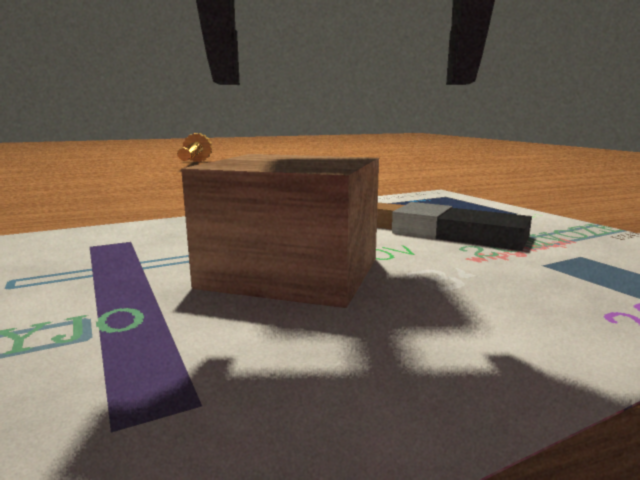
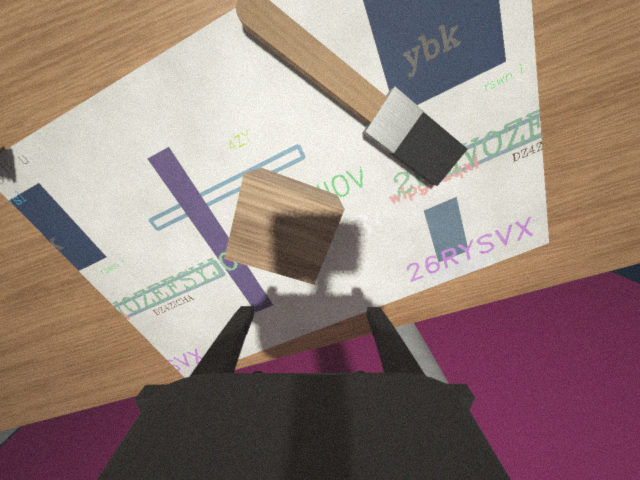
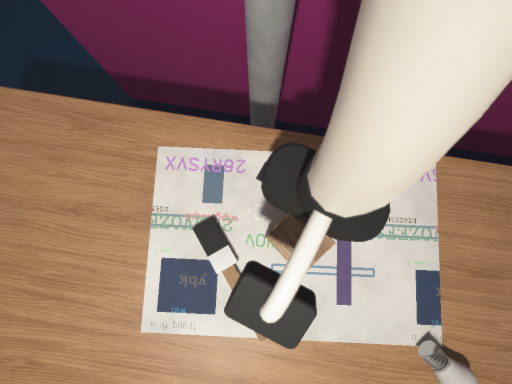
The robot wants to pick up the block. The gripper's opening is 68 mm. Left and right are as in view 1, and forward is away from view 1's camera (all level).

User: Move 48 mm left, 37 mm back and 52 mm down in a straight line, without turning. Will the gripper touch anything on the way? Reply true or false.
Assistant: false
